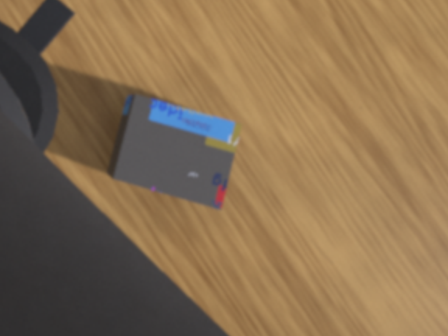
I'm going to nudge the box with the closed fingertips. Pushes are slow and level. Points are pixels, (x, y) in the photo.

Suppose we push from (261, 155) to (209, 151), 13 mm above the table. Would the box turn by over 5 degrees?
No
